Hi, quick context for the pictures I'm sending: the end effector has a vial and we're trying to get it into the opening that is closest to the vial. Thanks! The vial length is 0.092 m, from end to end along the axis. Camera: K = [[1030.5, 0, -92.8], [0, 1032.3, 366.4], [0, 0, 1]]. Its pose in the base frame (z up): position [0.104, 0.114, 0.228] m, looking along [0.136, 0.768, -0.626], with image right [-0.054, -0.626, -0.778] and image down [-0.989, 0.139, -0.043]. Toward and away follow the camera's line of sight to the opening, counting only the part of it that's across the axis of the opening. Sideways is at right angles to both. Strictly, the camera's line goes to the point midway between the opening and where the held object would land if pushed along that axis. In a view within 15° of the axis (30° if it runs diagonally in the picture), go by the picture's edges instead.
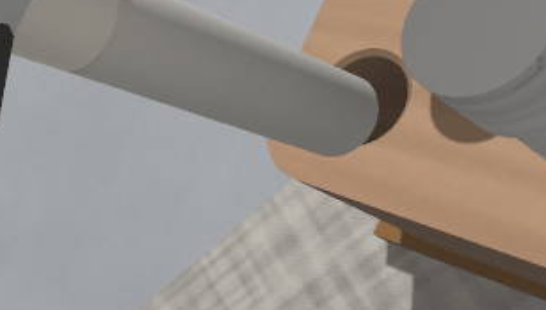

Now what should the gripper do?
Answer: Tilt the vial's rear end 5 deg up in the image, pivoting on its tip. Shift the vial 3 mm up in the image and 11 mm away from the camera. Then push it straight in.
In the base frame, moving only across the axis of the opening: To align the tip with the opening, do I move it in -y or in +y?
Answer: +y
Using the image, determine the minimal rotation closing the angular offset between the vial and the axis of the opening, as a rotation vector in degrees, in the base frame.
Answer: [4, 3, 0]
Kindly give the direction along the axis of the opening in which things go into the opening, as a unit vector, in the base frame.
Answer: [-0.07, 0.05, -1.00]
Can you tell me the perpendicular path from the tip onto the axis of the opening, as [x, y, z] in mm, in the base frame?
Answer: [9.6, 5.5, -0.4]
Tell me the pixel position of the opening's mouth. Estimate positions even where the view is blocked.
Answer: (359, 99)
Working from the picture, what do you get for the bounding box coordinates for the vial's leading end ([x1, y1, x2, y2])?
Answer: [310, 81, 378, 154]
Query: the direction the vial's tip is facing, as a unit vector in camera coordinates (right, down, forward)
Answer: [0.80, 0.06, 0.60]
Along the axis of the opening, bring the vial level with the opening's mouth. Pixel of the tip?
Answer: (406, 155)
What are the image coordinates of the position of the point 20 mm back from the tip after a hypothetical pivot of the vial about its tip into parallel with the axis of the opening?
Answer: (253, 65)
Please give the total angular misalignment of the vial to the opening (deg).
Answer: 5
